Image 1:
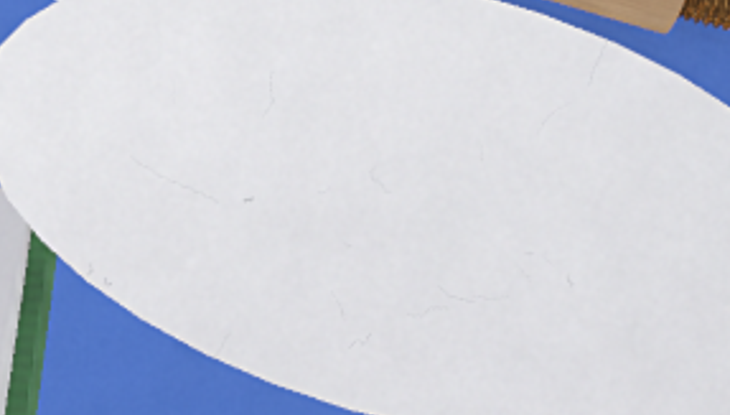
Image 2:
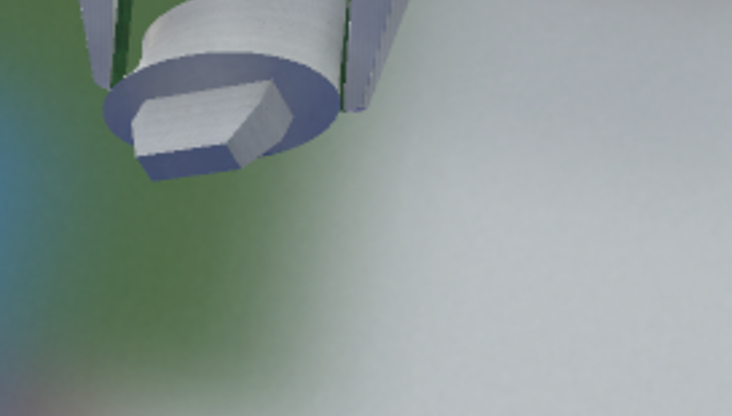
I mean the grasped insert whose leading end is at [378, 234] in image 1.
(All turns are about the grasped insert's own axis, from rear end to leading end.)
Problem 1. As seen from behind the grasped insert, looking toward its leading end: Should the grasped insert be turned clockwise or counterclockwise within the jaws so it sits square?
counterclockwise

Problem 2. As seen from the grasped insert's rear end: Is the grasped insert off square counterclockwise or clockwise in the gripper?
clockwise

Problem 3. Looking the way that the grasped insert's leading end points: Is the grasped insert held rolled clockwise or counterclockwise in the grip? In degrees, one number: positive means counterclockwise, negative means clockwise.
-16
